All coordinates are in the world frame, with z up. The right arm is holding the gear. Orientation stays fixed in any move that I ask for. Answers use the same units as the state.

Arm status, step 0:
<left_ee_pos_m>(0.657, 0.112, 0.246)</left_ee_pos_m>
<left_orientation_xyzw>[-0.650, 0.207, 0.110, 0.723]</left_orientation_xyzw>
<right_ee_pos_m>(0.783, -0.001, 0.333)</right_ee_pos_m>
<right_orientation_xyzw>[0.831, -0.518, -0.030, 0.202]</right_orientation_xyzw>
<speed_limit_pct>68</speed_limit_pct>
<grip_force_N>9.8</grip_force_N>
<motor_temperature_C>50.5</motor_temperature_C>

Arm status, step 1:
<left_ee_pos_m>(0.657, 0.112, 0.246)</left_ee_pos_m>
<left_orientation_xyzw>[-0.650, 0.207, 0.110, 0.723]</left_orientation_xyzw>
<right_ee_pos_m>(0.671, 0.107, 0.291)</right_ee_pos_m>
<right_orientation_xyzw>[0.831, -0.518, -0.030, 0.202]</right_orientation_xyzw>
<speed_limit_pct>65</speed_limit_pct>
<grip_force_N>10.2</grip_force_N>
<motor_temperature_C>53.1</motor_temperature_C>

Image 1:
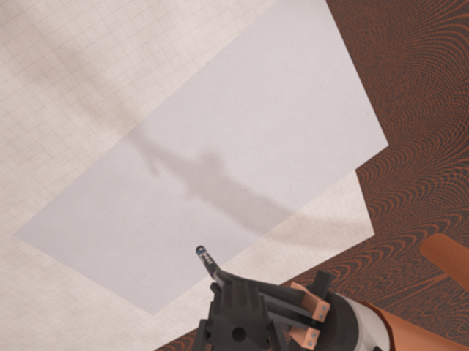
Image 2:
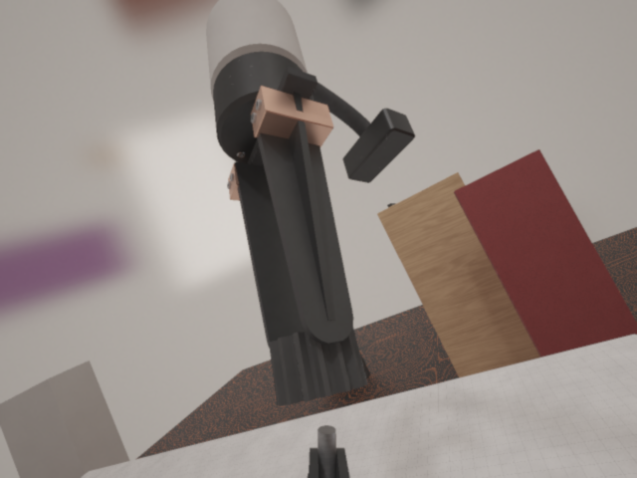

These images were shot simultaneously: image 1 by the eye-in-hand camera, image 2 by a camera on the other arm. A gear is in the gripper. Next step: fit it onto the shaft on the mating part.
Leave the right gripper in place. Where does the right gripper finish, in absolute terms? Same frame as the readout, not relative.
(0.671, 0.107, 0.291)

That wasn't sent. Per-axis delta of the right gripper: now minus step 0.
(-0.112, 0.108, -0.042)
